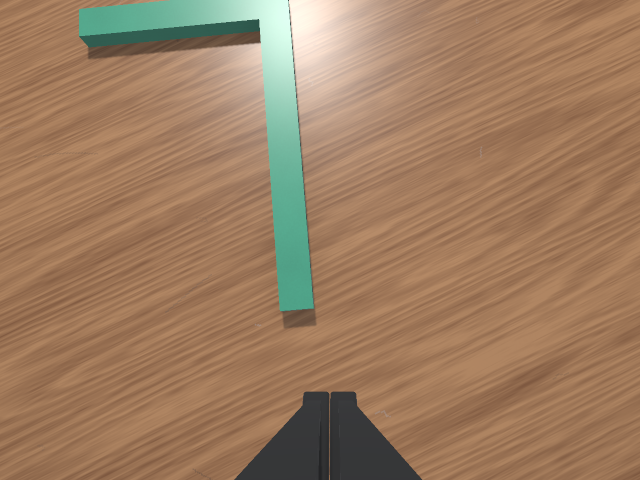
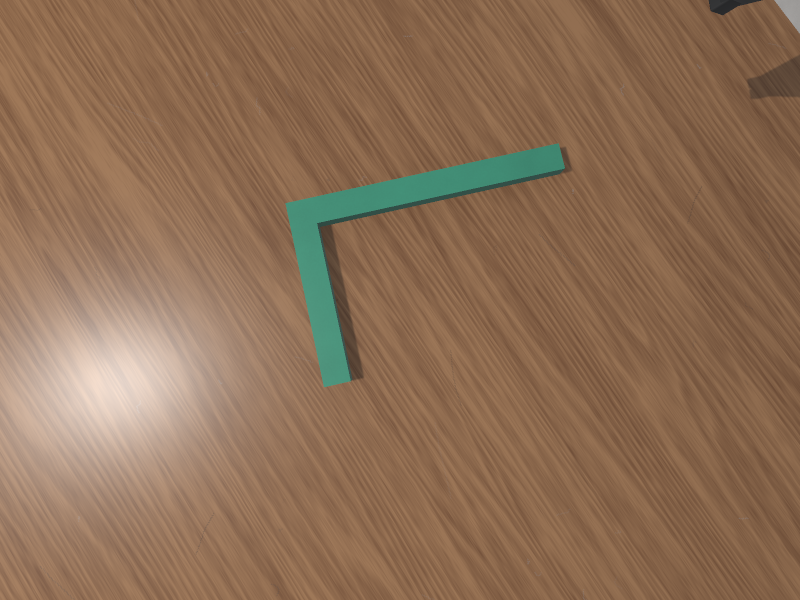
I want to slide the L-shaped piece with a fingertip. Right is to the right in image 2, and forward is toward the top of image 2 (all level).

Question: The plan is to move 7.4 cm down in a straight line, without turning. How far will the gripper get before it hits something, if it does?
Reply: All the way
